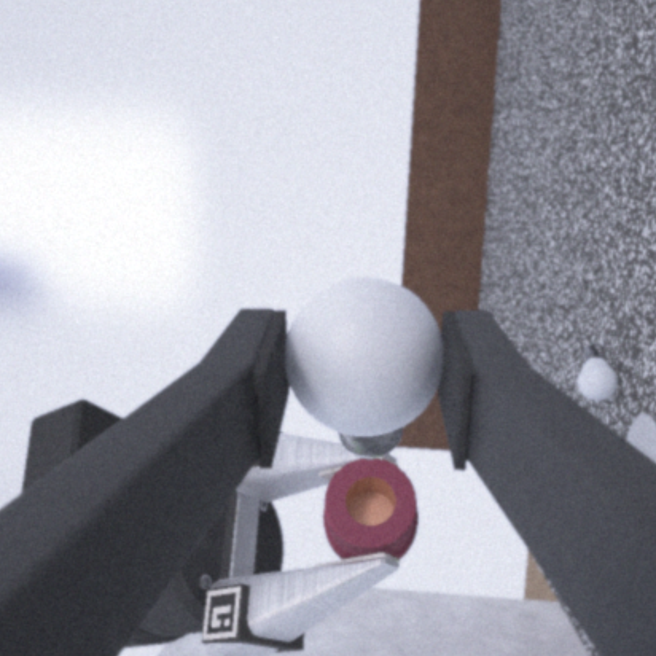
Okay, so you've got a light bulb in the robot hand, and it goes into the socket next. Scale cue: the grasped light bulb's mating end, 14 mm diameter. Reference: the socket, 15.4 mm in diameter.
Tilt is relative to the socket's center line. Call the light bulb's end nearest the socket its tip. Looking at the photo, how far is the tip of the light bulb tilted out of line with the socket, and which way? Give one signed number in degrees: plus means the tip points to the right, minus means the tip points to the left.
2°
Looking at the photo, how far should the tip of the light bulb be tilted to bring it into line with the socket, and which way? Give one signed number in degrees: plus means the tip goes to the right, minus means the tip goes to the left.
-2°
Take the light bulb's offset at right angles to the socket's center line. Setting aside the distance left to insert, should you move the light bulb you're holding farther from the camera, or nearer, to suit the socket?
Farther
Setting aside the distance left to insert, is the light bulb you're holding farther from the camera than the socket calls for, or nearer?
Nearer
